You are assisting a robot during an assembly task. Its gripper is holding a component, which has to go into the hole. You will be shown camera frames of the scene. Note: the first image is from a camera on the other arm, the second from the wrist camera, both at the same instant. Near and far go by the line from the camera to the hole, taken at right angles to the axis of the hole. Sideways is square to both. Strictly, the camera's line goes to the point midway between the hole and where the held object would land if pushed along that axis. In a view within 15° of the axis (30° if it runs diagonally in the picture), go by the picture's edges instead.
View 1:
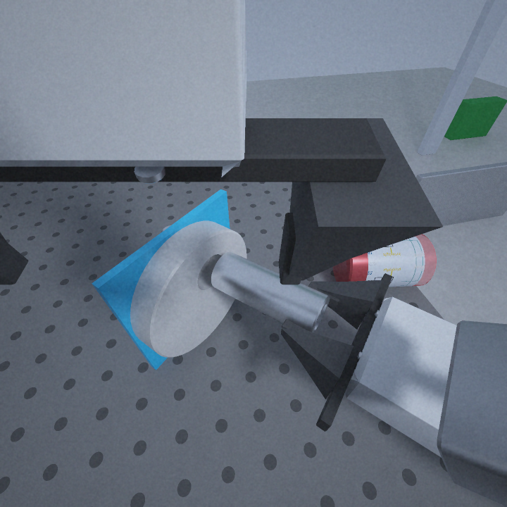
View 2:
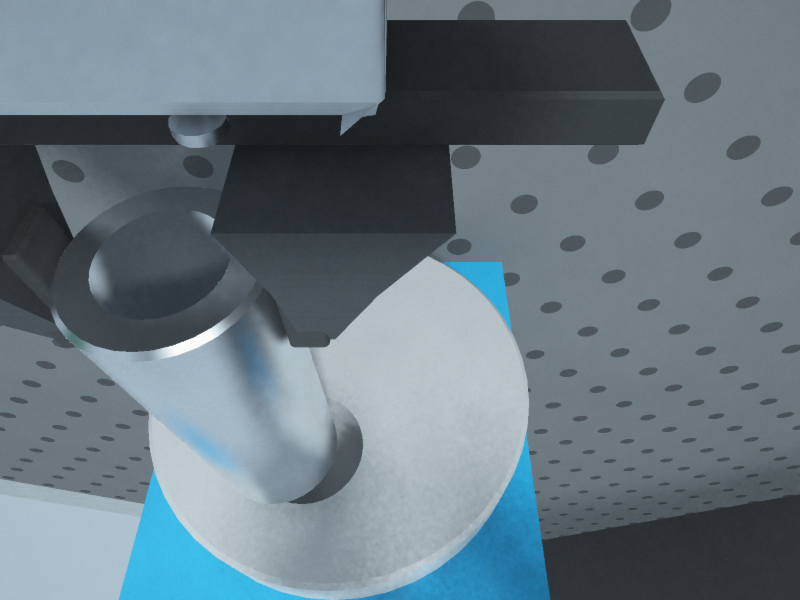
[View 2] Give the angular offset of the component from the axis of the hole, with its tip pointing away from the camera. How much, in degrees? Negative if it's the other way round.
+1.3
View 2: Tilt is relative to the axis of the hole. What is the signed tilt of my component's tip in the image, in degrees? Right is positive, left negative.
1.7°
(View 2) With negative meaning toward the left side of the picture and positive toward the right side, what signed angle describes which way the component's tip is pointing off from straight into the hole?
+1.7°
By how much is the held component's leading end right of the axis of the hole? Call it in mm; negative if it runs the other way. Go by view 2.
-7
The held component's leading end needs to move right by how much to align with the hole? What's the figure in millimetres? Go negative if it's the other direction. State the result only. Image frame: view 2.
+7
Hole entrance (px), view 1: (211, 272)
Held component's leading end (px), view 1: (223, 270)
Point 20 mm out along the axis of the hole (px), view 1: (230, 283)
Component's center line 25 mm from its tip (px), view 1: (249, 282)
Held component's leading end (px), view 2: (280, 444)
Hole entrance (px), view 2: (307, 446)
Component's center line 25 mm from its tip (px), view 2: (258, 410)
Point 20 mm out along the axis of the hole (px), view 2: (297, 420)
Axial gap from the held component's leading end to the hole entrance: 8 mm
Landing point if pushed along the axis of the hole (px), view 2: (285, 454)
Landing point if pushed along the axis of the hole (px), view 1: (215, 265)
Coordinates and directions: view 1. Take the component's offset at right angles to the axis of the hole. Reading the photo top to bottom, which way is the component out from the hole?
Toward the top
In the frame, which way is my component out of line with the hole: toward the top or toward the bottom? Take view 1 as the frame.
top
